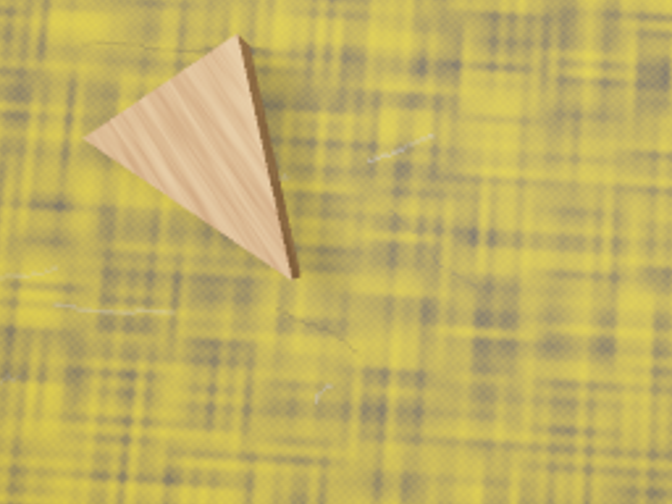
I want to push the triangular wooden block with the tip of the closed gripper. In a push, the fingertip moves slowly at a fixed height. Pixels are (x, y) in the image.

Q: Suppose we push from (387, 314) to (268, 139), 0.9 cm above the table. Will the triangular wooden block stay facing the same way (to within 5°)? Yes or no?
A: Yes
